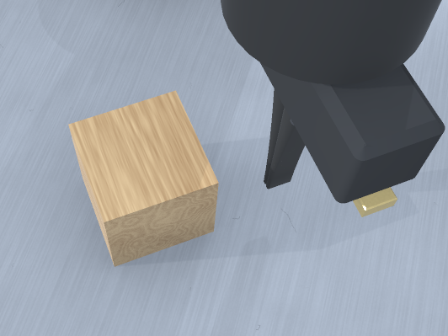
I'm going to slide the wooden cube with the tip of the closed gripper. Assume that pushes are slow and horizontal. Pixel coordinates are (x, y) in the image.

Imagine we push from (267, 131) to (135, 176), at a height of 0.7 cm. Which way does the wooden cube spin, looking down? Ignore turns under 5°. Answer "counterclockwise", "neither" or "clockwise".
counterclockwise
